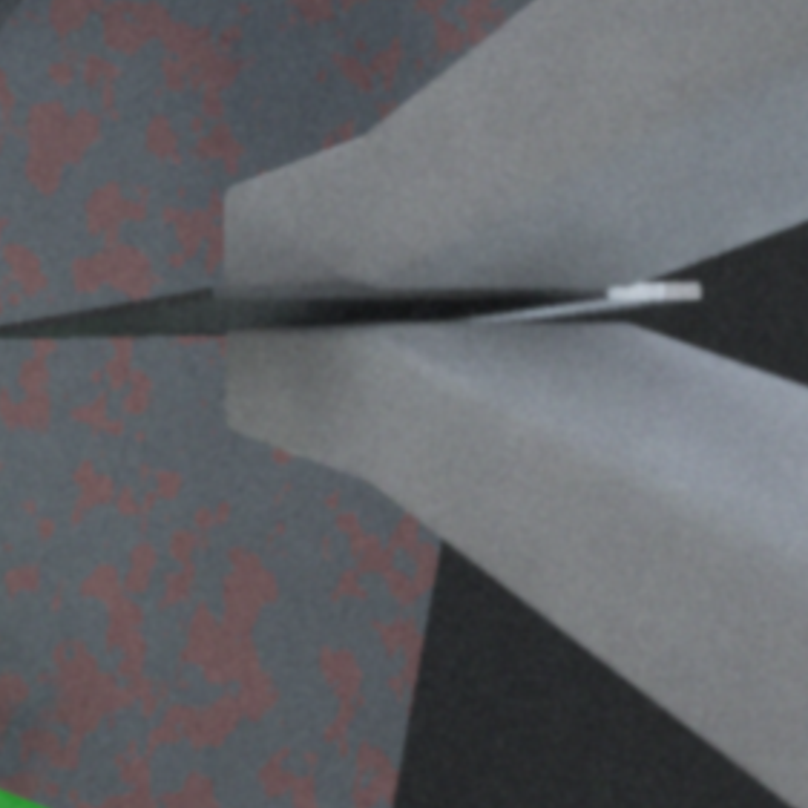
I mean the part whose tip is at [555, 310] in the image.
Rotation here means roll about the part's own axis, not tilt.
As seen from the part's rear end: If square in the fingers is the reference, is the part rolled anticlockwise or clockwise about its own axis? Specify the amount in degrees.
Anticlockwise, 6°
